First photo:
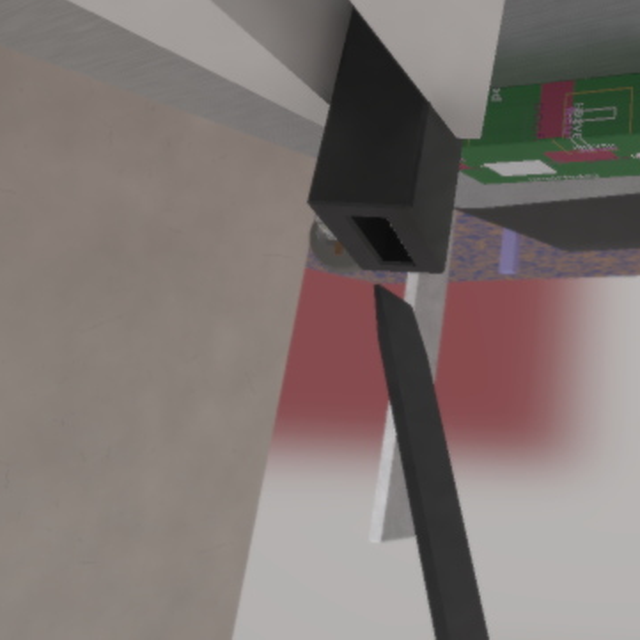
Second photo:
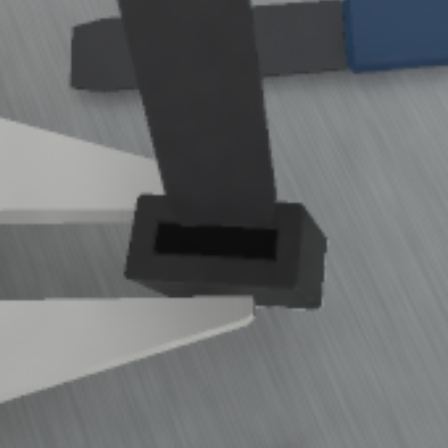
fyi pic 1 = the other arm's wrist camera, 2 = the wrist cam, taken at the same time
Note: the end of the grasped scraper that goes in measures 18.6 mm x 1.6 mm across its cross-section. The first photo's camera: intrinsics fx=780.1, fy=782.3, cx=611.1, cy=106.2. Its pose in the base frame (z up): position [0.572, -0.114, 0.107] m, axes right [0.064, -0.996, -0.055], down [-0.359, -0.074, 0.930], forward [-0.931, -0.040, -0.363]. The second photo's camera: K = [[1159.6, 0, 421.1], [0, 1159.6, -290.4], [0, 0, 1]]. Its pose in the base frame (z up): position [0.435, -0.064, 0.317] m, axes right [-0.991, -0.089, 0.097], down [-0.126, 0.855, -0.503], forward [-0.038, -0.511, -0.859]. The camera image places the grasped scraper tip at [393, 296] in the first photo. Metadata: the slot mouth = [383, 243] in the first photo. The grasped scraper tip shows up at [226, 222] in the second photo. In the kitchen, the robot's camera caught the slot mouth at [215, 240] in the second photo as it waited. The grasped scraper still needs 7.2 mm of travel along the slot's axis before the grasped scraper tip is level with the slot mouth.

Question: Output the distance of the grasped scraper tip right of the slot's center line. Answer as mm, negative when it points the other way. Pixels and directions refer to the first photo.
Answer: 2.9

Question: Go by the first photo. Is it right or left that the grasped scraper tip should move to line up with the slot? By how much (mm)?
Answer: Left, 2.9 mm

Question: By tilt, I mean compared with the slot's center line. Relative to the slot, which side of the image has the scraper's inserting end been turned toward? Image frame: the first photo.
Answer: Left

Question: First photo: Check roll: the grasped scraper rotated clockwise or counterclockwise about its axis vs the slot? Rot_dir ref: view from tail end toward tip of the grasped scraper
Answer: Counterclockwise

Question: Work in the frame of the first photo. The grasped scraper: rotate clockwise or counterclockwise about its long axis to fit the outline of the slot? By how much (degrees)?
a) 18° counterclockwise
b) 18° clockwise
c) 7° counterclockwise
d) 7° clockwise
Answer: d

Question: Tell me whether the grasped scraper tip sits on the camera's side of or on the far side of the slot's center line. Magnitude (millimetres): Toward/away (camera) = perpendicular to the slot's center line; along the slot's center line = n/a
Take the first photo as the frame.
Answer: Far side, 2.4 mm

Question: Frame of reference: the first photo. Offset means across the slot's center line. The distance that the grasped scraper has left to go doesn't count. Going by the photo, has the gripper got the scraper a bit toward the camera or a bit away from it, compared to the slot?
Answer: A bit away from the camera, 2.4 mm.
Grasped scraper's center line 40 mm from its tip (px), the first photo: [454, 591]
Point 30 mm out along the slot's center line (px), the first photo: [343, 459]
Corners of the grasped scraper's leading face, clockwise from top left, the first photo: [373, 285], [378, 283], [411, 305], [407, 307]
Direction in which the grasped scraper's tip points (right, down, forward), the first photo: [-0.32, -0.85, 0.43]
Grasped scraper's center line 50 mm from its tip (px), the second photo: [194, 50]
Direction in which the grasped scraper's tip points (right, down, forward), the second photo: [-0.01, 0.79, 0.62]
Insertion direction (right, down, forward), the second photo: [0.03, 0.52, 0.85]
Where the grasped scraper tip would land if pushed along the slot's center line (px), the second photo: [233, 228]
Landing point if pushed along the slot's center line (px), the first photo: [401, 250]
